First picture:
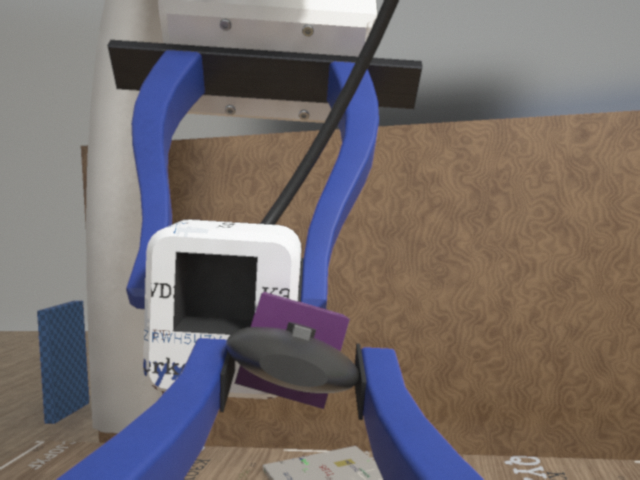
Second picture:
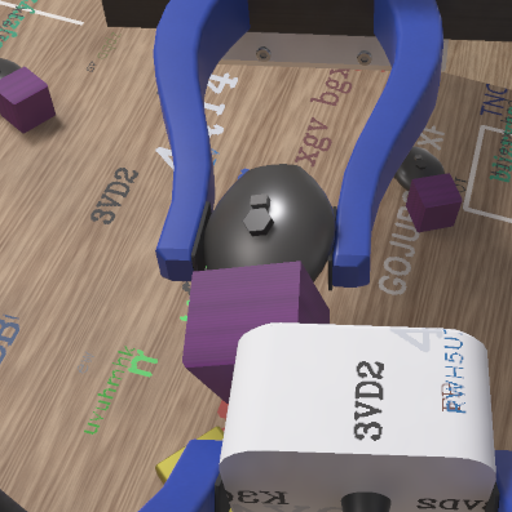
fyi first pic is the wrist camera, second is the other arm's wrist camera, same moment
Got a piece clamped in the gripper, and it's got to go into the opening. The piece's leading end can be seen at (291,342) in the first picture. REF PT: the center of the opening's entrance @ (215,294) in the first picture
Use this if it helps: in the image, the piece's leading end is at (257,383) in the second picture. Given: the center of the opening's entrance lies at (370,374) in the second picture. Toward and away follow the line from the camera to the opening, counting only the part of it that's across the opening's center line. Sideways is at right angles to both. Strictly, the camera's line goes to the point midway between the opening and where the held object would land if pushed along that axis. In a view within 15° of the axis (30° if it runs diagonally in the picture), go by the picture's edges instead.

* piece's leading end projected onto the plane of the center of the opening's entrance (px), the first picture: (292,338)

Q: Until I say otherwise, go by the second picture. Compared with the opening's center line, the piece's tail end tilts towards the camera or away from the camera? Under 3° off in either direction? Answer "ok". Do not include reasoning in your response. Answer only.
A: towards

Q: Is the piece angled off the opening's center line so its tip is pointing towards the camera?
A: no
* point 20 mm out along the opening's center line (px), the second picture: (373,285)
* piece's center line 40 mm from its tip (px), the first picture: (293,363)
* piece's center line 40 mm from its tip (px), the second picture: (270,205)
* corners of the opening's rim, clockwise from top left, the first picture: (175,251), (258,256), (253,336), (172,331)
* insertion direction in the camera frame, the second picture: [-0.03, 0.80, -0.59]
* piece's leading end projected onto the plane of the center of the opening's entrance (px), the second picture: (255,400)

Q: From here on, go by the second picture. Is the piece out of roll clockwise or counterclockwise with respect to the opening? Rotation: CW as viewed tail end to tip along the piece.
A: clockwise
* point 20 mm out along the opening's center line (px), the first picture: (201,312)
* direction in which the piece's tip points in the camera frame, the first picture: [-0.05, 0.06, 1.00]

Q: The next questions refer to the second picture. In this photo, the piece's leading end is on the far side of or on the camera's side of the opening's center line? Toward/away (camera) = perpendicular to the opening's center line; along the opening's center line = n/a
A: far side

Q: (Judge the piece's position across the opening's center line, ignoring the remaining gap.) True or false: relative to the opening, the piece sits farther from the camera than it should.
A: True

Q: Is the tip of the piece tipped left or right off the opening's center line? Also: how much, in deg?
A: right, 2°

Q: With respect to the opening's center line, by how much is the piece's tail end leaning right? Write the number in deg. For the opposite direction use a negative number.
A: -2
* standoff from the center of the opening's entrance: 4 mm

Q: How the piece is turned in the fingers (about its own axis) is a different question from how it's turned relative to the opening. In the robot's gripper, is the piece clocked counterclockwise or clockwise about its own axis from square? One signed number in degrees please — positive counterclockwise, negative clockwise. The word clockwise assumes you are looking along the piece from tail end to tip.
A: -13
